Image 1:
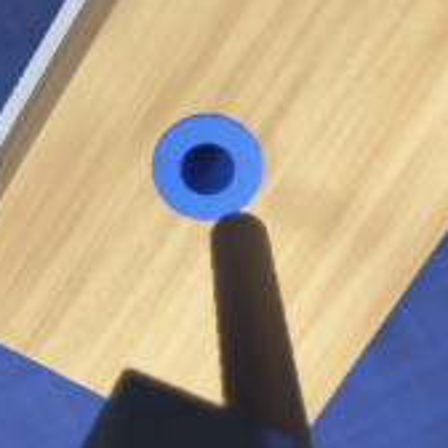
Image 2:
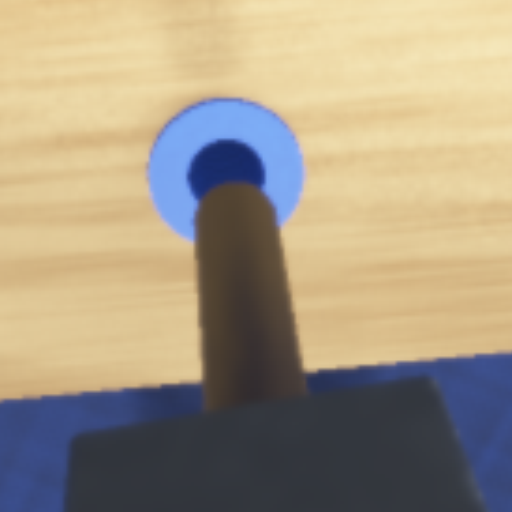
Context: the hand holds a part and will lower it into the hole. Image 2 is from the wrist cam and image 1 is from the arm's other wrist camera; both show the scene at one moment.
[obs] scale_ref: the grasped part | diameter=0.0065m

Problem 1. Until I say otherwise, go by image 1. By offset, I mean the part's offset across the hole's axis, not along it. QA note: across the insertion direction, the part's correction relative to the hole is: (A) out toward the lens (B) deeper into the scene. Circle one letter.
A
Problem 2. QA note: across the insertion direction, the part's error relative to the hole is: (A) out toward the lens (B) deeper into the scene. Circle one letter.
B
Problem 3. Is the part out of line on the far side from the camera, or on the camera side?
On the far side from the camera, 1.8 mm.
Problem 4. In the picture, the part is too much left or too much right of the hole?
Too much right
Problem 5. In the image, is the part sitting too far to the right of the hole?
Yes
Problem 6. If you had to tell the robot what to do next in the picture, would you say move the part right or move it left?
I'd say move it left.
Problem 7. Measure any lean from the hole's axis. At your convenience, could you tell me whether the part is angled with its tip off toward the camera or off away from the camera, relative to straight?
Away
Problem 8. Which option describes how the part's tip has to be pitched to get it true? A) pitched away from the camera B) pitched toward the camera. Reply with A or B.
B
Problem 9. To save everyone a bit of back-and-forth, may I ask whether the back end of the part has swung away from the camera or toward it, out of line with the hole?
Toward
